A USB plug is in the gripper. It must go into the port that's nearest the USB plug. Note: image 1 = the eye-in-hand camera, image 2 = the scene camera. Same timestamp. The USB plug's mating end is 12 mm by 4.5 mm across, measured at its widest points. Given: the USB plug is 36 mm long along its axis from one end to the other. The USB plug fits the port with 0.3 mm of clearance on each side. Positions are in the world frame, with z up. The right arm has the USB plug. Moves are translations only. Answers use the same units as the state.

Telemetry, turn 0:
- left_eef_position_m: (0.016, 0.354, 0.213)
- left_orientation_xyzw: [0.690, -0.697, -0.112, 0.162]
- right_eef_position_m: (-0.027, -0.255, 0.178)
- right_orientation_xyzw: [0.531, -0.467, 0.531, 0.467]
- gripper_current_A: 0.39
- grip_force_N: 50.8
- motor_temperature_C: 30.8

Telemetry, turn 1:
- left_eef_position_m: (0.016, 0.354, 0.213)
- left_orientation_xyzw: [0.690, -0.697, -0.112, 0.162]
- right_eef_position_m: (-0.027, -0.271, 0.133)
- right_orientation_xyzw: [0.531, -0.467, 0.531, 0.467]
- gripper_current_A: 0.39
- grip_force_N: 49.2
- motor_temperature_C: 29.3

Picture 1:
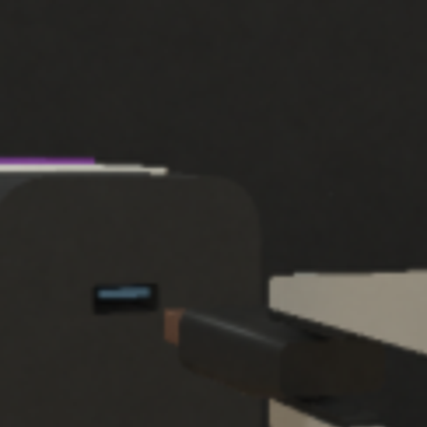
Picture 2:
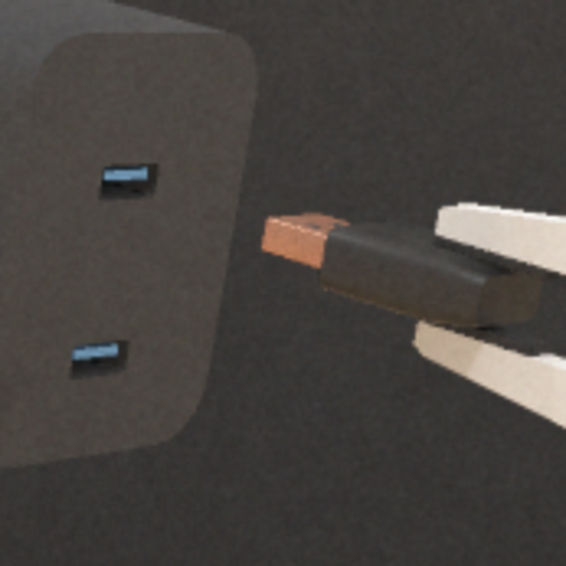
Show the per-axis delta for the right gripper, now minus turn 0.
(0.000, -0.016, -0.045)
